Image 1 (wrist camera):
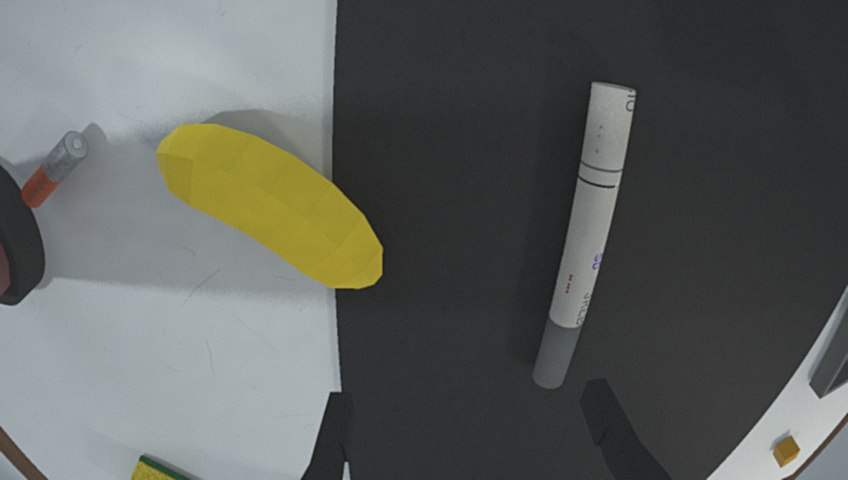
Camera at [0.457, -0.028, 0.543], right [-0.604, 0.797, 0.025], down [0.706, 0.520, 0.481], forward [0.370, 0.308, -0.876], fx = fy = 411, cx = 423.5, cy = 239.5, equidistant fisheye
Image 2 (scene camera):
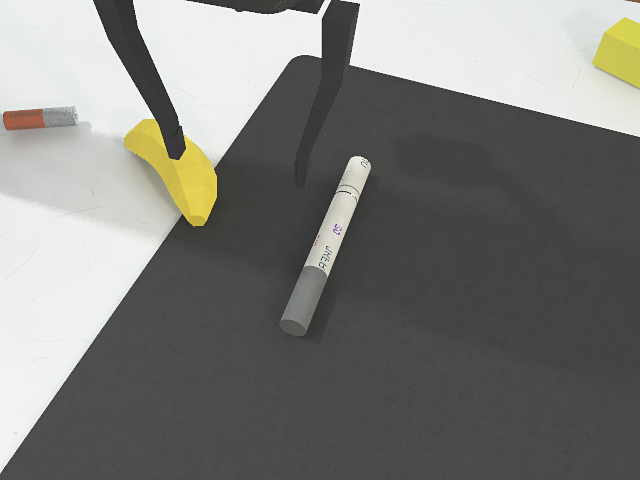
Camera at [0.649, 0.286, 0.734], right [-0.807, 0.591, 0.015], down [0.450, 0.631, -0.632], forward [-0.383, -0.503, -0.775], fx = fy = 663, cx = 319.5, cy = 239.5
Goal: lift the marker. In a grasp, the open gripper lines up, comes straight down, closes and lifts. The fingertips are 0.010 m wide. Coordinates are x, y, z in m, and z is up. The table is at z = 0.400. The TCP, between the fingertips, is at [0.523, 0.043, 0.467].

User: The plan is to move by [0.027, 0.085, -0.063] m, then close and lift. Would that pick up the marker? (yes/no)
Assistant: no
